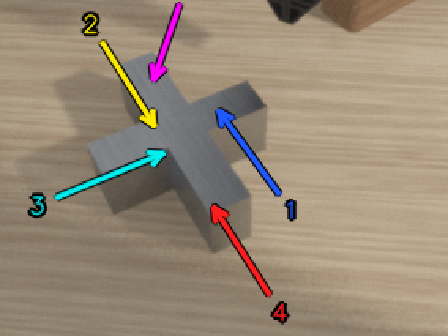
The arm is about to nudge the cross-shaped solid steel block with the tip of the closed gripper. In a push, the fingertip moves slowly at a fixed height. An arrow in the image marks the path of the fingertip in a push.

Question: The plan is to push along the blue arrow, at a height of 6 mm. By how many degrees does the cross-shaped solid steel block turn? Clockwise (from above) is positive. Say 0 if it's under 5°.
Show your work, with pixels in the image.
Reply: The push goes from (278, 193) to (219, 111).
In the image, it goes mostly up.
The center of mass is at (181, 147). Projected to the push's height, it's at (182, 159).
The push's line passes right of the center of mass.
Pushing up, right of the center of mass, turns it counterclockwise.
Answer: -45
